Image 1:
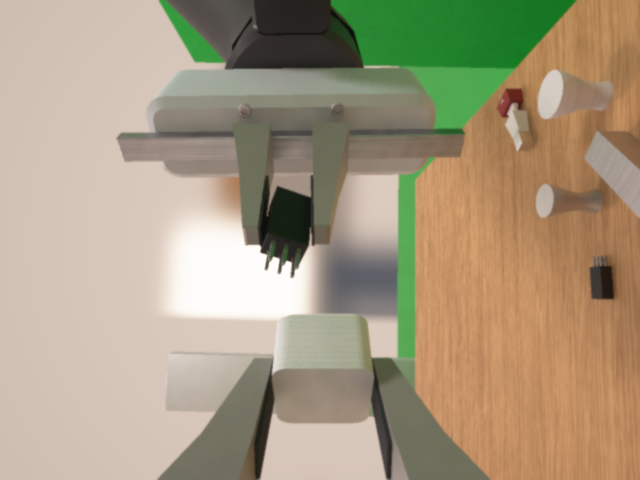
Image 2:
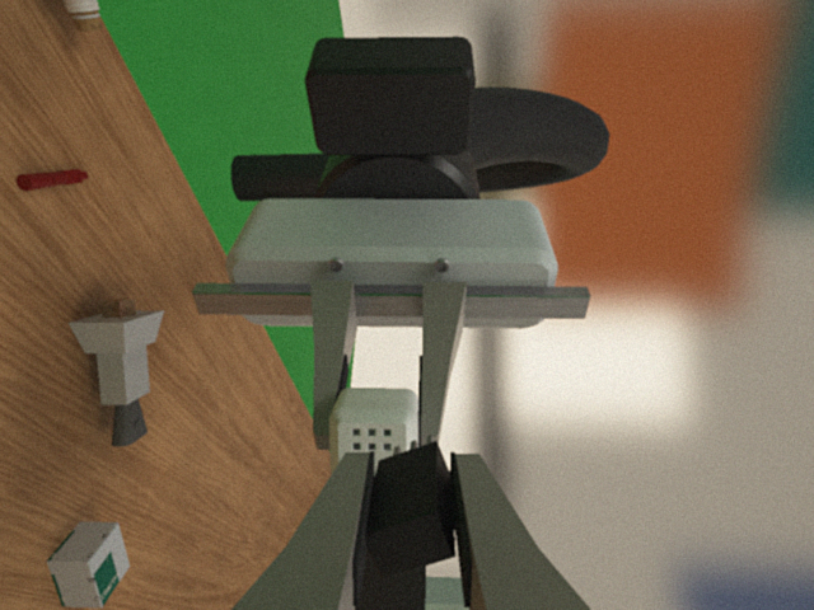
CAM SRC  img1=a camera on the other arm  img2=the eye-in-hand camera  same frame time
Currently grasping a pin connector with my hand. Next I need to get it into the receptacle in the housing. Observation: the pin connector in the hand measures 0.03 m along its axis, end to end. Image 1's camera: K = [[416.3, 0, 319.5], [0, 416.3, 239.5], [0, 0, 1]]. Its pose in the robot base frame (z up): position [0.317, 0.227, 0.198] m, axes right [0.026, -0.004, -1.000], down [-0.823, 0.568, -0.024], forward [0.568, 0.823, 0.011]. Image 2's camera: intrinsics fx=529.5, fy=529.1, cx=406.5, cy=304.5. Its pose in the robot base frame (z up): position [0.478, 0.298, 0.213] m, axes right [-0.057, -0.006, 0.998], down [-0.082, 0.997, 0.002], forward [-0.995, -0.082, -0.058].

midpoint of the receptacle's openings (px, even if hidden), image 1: [323, 325]
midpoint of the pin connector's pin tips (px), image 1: [281, 268]
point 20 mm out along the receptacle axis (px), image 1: [323, 267]
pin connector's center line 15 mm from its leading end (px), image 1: [286, 231]
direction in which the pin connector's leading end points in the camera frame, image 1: [-0.03, 0.64, -0.77]
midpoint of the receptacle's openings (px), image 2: [371, 440]
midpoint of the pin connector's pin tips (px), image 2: [417, 450]
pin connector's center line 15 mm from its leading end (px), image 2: [413, 490]
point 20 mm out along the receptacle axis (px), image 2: [360, 487]
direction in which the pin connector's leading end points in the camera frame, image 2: [0.06, -0.19, 0.98]
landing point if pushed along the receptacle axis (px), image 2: [418, 420]
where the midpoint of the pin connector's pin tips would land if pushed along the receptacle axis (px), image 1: [276, 311]
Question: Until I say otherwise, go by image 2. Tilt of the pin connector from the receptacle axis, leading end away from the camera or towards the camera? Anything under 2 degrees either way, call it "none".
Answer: none
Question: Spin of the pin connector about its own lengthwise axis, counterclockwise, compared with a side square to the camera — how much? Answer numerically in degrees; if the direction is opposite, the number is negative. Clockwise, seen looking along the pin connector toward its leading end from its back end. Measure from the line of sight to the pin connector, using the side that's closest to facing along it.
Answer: 26
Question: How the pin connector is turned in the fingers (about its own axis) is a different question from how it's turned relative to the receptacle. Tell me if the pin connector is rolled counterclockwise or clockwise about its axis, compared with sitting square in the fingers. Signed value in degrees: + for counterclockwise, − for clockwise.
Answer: 22
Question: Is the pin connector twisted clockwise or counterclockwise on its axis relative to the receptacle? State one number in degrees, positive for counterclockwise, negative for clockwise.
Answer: 22
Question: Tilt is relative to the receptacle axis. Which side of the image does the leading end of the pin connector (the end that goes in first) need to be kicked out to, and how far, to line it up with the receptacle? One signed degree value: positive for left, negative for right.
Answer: 2°
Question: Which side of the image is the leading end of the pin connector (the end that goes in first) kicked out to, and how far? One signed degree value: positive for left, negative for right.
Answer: -2°
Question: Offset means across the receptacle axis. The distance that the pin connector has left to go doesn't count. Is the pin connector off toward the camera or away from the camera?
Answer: toward the camera
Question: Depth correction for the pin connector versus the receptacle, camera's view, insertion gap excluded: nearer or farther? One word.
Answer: farther
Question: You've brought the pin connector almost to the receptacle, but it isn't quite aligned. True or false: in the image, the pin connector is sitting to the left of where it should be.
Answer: False
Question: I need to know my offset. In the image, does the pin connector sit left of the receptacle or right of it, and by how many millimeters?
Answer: Right of it, 10 mm
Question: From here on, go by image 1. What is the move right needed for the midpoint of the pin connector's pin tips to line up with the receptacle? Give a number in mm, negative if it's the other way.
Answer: 11
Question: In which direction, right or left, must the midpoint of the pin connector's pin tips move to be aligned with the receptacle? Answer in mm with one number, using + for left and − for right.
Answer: -11
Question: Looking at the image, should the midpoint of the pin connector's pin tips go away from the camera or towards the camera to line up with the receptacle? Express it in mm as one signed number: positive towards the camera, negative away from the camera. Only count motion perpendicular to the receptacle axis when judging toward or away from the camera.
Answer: -4
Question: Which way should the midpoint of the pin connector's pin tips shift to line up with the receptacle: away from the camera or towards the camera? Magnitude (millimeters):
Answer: 4 mm away
